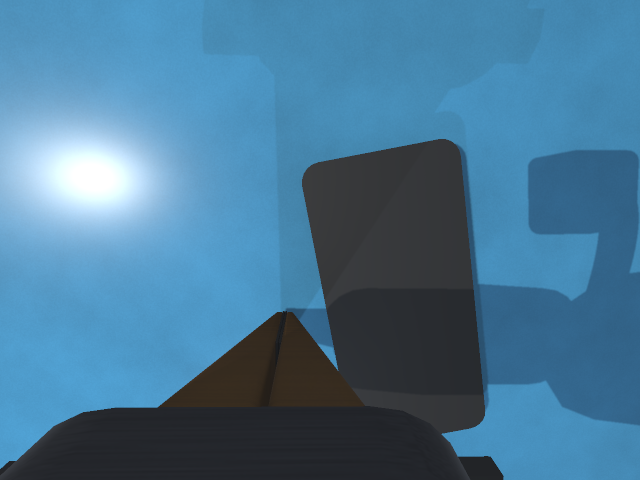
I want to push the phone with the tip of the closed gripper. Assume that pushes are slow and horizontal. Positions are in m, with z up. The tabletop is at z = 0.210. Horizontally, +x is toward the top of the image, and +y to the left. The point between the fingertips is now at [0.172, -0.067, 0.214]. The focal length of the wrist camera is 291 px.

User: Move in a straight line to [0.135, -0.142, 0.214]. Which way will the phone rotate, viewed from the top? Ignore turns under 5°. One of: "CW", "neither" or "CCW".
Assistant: CCW
